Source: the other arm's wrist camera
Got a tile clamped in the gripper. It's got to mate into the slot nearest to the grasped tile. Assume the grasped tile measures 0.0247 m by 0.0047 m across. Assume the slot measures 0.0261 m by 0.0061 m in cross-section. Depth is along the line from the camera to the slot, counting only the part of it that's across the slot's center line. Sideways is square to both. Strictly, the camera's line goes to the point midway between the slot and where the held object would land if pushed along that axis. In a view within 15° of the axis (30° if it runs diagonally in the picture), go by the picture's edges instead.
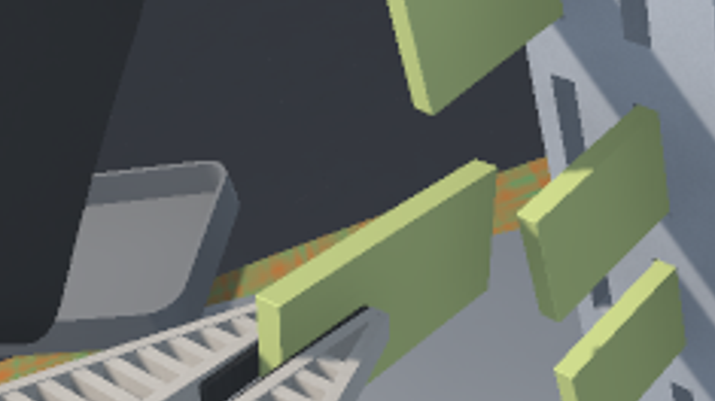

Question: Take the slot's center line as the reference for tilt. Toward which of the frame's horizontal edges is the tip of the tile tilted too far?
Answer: Toward the bottom edge

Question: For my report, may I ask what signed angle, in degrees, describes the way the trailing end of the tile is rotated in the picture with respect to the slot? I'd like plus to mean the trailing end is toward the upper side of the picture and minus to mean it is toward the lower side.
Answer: +5°

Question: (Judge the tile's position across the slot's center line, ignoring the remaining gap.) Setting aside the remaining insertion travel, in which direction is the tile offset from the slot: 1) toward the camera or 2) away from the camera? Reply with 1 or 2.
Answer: 1

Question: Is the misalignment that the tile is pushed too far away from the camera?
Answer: No

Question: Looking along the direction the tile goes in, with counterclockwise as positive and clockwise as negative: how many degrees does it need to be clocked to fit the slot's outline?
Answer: 4°

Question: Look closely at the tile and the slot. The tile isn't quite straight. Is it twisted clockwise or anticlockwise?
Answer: clockwise

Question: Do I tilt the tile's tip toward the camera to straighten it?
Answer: Yes.
